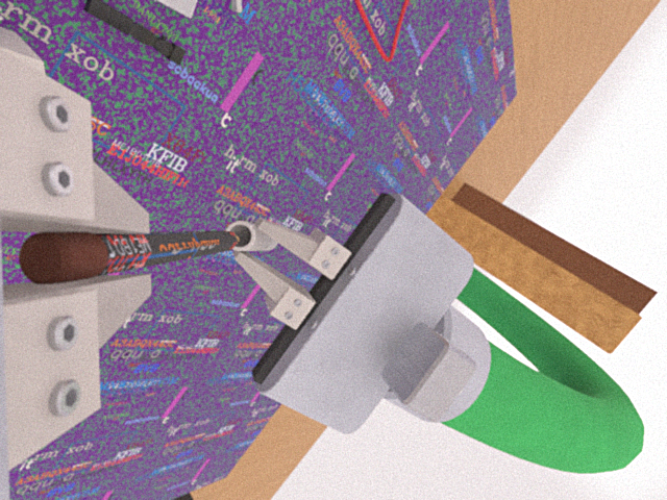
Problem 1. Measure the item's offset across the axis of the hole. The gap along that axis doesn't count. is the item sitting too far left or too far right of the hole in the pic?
too far right
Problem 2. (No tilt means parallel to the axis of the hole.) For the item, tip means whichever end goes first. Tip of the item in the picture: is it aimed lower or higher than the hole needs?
higher
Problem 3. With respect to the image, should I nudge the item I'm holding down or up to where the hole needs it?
up
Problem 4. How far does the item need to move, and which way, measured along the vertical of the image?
1.7 mm toward the top
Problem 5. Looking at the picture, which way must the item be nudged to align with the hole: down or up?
Up
